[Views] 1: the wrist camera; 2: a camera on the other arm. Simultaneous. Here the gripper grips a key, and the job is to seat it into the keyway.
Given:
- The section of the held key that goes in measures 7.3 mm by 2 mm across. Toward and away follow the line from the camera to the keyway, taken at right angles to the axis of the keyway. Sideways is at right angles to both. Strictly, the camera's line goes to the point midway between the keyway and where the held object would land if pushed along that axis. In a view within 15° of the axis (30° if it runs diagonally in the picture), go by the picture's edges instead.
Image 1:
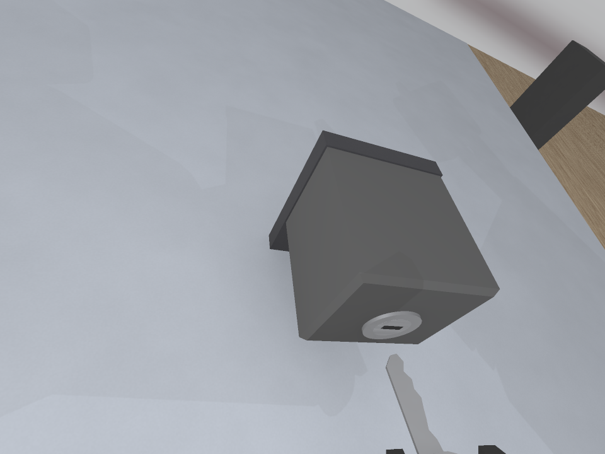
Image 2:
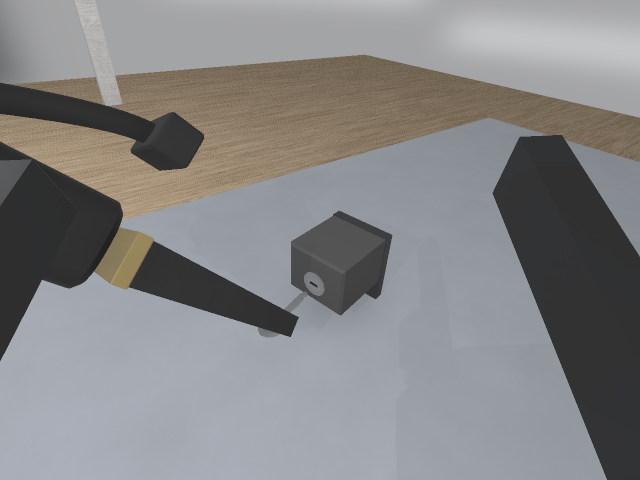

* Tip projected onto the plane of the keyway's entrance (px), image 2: [313, 287]
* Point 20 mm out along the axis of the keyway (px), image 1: [409, 389]
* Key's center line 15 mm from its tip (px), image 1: [411, 402]
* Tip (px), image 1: [392, 355]
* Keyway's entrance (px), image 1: [391, 327]
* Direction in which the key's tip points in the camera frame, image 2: [0.54, -0.47, 0.70]

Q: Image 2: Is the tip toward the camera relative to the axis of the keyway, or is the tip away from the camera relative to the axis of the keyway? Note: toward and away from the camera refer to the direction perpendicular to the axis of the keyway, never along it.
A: Away

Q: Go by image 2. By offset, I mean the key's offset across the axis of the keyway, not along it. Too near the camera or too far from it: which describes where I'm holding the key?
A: Too far from it.
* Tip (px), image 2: [306, 292]
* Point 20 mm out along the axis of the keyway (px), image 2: [296, 297]
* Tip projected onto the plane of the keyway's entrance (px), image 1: [386, 331]

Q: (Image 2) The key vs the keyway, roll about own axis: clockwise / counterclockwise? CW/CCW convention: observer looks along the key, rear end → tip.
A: Counterclockwise

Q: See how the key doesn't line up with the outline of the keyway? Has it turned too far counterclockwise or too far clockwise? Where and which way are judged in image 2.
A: counterclockwise
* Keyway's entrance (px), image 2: [313, 284]
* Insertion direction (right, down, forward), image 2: [0.64, -0.42, 0.64]
